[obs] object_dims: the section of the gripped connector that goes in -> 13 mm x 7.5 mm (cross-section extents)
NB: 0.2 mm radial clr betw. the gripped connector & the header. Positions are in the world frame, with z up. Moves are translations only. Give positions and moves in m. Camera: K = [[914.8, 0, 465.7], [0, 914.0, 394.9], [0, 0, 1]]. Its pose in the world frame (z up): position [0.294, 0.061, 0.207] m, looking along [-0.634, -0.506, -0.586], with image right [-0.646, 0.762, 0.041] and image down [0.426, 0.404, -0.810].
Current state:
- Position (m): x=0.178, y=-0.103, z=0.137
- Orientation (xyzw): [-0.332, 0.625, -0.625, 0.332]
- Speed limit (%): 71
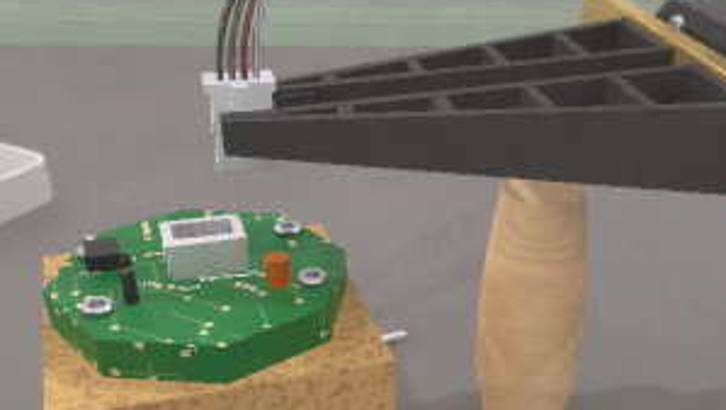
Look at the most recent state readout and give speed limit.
71%
